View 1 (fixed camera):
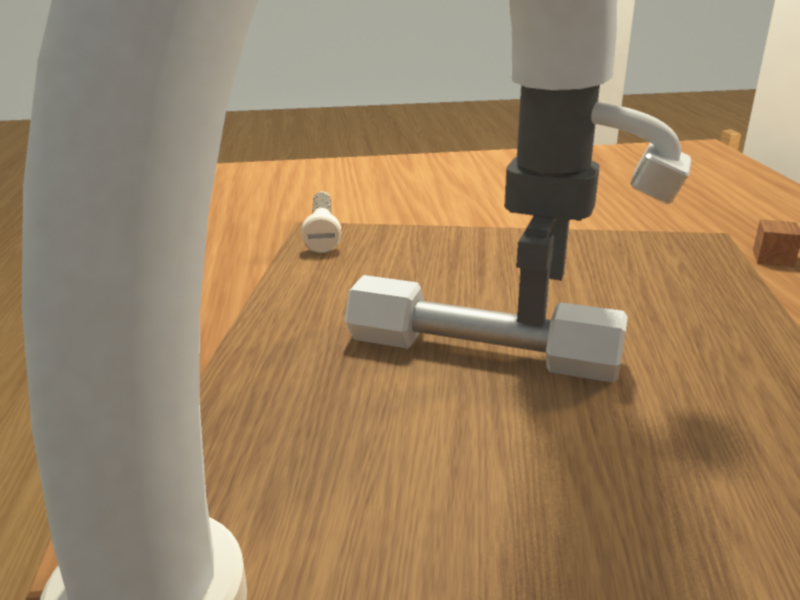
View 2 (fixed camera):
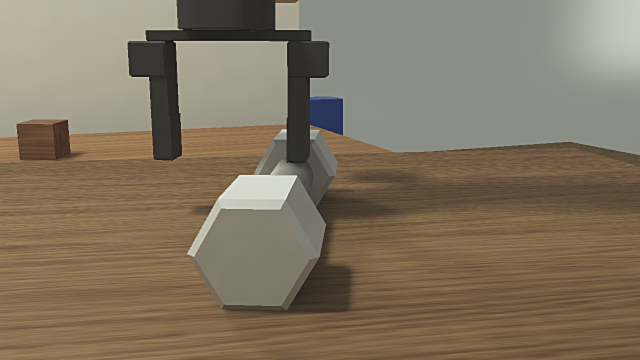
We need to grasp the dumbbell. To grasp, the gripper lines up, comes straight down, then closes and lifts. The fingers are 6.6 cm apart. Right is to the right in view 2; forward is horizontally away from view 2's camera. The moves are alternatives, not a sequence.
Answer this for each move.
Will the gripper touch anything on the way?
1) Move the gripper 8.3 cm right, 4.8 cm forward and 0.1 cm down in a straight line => Yes
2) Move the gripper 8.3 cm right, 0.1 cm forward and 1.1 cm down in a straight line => Yes
